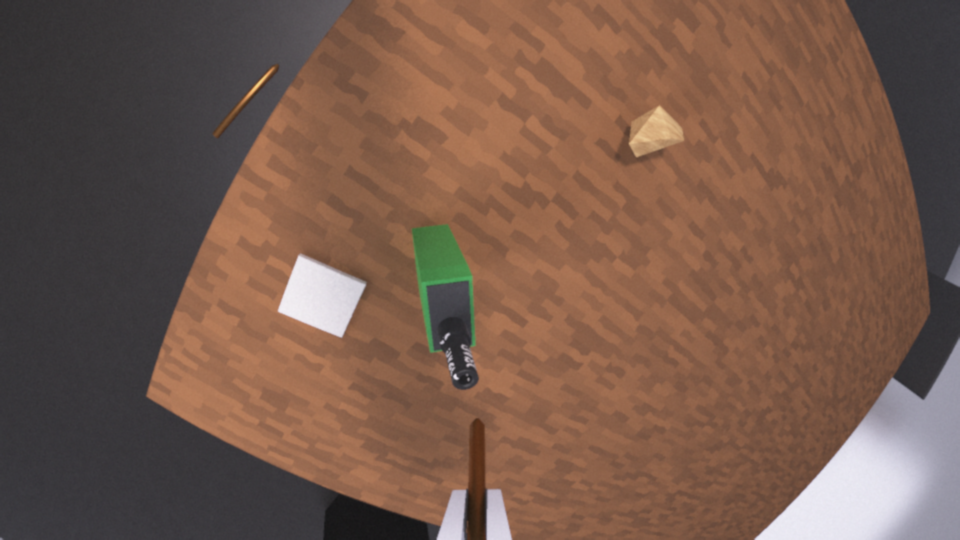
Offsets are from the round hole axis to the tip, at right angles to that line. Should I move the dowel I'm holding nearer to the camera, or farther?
I should move it farther.

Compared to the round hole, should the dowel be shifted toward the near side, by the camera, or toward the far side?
Toward the far side, 7.9 mm.

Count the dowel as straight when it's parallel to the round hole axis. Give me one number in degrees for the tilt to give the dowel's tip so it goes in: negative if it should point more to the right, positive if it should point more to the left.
+11.8°

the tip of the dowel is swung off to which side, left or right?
right
